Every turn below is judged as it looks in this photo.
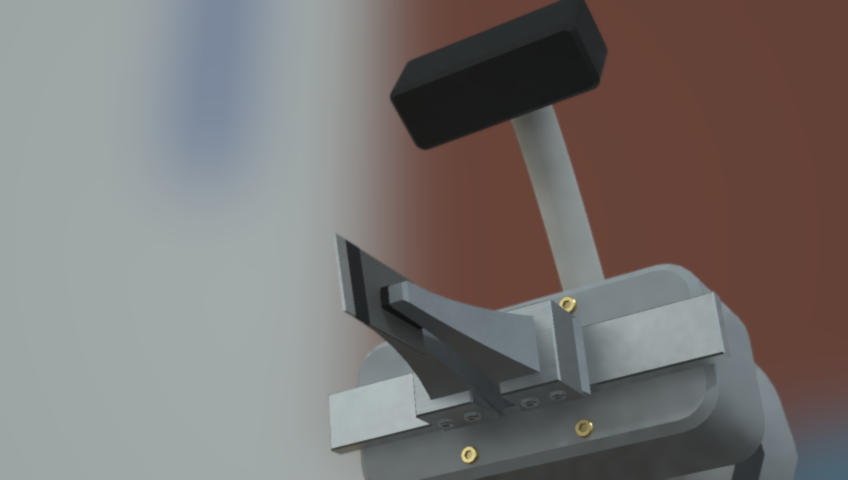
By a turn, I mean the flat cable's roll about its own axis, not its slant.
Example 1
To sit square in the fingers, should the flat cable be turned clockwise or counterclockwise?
Clockwise
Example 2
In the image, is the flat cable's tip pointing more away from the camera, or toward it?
Toward
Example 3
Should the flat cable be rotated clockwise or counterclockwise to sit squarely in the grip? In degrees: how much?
5° clockwise
